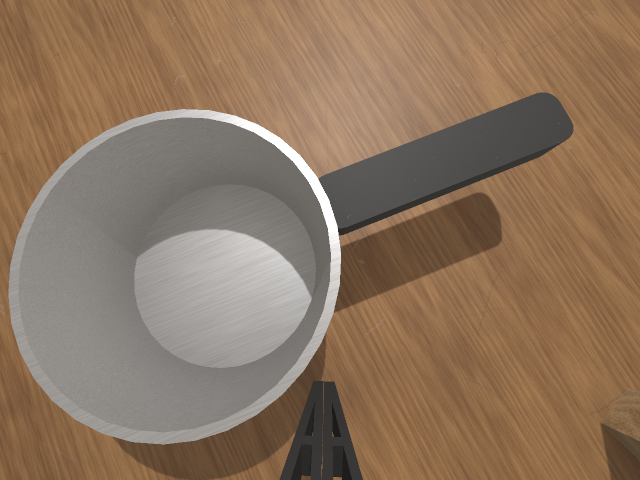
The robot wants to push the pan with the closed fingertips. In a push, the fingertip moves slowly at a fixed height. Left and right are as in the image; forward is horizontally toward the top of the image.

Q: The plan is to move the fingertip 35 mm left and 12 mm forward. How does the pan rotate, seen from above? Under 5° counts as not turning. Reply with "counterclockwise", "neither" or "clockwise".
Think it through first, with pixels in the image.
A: The push goes from (323, 391) to (239, 359).
In the image, it goes mostly left.
The center of mass is at (225, 262). Projected to the push's height, it's at (218, 260).
The push's line passes below the center of mass.
Pushing left, below the center of mass, turns it clockwise.
Answer: clockwise
